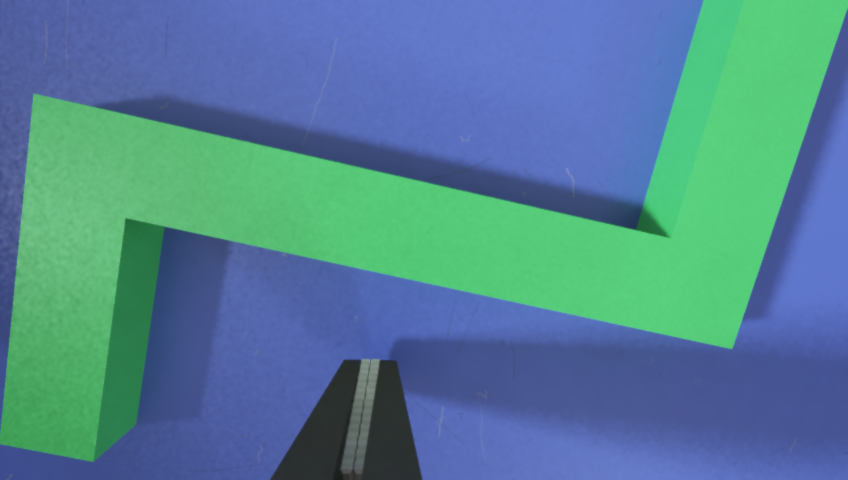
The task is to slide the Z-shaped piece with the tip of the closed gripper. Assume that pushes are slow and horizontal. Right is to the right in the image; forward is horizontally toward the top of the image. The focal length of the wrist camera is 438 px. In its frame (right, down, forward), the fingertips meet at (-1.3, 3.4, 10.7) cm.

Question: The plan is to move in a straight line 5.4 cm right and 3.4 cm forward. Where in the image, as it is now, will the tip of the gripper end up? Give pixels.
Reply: (598, 241)

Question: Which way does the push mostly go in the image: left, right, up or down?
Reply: right

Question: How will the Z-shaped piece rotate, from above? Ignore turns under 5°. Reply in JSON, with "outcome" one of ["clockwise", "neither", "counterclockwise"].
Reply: {"outcome": "counterclockwise"}
